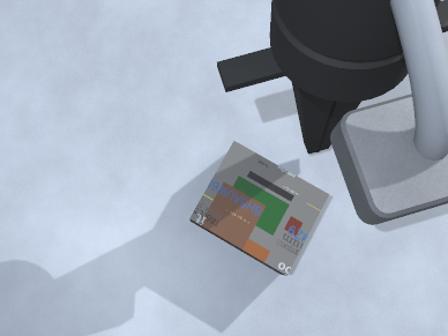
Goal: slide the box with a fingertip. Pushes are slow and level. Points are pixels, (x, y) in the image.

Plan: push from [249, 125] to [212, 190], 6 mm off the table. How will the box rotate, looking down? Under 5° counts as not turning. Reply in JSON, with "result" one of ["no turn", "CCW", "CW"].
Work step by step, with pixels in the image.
In the image, it goes mostly down.
The center of mass is at [257, 208].
The push's line passes left of the center of mass.
Pushing down, left of the center of mass, turns it counterclockwise.
Answer: {"result": "CCW"}
